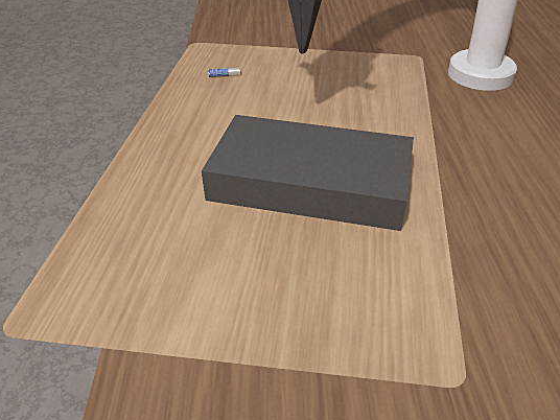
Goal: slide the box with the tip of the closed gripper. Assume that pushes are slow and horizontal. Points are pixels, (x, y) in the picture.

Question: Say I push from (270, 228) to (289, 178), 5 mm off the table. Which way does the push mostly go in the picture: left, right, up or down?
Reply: up

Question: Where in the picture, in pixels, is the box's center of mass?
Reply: (311, 168)

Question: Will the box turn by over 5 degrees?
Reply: Yes
